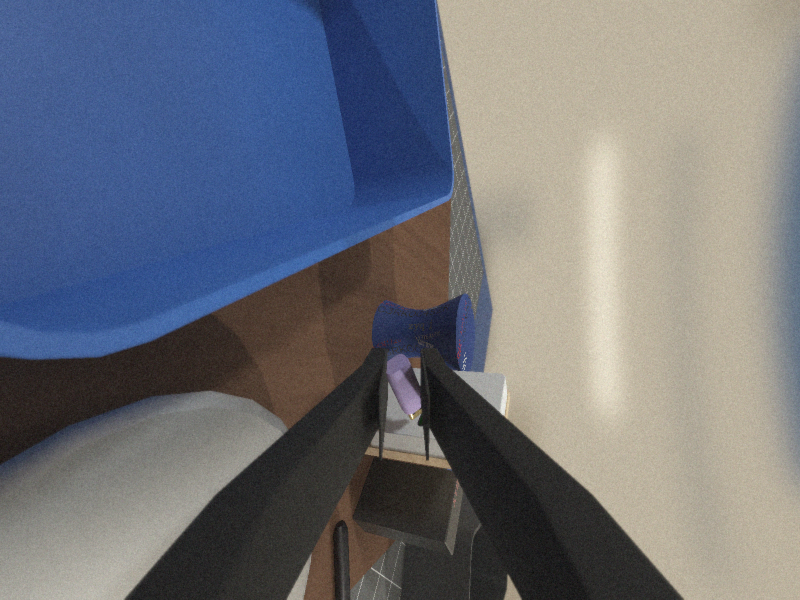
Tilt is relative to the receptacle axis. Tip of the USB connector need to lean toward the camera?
Yes

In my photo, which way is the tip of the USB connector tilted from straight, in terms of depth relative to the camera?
Away from the camera

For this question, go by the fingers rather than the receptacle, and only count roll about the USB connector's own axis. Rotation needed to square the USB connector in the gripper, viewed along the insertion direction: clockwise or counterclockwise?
Clockwise

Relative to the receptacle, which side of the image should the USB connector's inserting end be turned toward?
Left

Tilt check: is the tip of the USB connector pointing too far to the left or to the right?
right

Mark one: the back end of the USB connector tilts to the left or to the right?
left

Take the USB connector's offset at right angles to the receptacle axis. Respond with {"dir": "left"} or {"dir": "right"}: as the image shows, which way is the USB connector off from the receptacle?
{"dir": "left"}

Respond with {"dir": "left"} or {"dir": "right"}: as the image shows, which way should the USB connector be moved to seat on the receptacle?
{"dir": "right"}

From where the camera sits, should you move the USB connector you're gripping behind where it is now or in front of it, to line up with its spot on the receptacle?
Behind

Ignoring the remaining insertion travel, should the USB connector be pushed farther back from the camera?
Yes.

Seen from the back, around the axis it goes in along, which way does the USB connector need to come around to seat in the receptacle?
Counterclockwise

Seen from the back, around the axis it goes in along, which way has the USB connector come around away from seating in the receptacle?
Clockwise
